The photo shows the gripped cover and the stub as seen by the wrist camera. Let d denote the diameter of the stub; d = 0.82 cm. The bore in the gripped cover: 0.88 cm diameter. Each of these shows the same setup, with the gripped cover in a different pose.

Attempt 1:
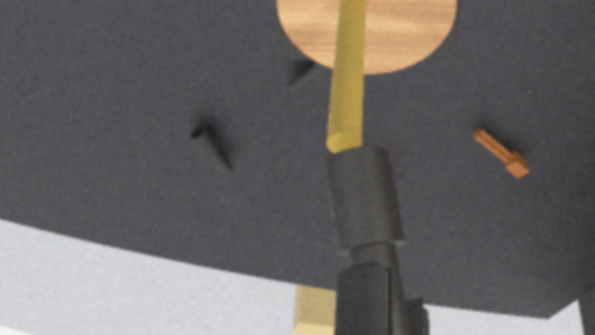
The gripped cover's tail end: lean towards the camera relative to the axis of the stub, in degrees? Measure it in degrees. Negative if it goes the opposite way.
-20
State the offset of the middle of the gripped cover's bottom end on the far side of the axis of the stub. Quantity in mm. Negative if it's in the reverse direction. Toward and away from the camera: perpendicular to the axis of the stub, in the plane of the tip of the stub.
-2
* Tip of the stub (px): (343, 144)
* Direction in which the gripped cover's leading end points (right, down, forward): [-0.17, -0.94, 0.28]
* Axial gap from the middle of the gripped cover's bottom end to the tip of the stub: 5 mm

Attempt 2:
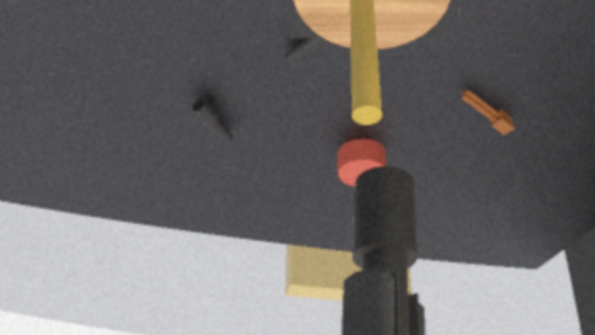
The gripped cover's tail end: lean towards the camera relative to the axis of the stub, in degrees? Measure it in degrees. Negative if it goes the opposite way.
4
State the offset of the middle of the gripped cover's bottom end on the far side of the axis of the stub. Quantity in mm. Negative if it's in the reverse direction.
-3
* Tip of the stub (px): (367, 115)
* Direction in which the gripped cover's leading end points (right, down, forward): [0.00, -0.80, 0.61]
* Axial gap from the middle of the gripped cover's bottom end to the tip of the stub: 25 mm

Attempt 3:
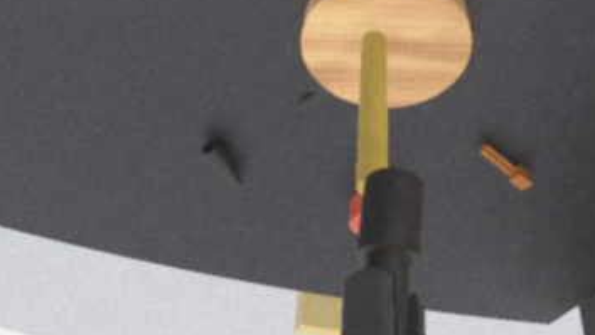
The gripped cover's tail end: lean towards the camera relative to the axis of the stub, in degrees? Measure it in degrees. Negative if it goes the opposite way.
0
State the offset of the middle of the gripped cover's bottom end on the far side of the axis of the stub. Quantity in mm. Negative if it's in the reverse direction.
-3
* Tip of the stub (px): (372, 187)
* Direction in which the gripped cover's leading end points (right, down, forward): [0.08, -0.79, 0.61]
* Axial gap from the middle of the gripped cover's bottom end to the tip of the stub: 1 mm

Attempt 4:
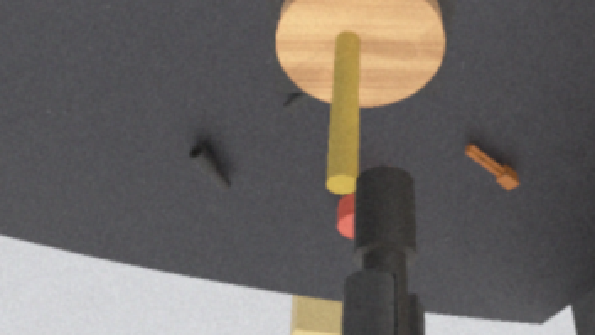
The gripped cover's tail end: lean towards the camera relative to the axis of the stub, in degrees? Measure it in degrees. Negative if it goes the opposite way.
0
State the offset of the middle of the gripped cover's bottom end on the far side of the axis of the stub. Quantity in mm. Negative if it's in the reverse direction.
-4
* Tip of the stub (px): (342, 184)
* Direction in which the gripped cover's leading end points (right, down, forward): [0.00, -0.80, 0.61]
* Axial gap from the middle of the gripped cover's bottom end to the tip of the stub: 3 mm
